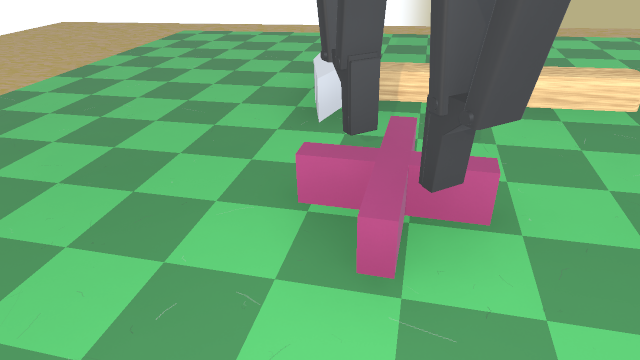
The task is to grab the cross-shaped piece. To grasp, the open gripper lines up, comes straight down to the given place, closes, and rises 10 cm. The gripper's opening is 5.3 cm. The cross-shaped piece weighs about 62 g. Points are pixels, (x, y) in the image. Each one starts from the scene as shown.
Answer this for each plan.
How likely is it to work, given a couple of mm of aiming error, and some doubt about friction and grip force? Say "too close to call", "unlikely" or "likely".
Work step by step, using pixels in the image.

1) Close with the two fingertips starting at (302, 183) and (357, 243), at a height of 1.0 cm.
Way in: a finger hits the cross-shaped piece at (295, 154).
Answer: unlikely

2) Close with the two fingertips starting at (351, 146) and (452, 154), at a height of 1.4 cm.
Way in: clear.
The fingers overlap it by 1.2 cm from their tips.
Width at the pads: 1.4 cm
Once gripped, the pads press on it head-on.
Weight: about 62 g
Center of mass: (392, 181), 3.3 cm horizontally from the middle of where it's gripped
The pads can hold that.
Answer: likely

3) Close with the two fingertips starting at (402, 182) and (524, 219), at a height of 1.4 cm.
Way in: a finger hits the cross-shaped piece at (393, 164).
Answer: unlikely

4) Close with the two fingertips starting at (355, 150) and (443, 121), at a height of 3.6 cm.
Way in: clear.
Between the pads: nothing. They close 1.0 cm short of it.
Answer: unlikely

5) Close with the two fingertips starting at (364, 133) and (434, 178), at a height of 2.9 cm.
Way in: clear.
Between the pads: nothing. They close 0.3 cm short of it.
Answer: unlikely
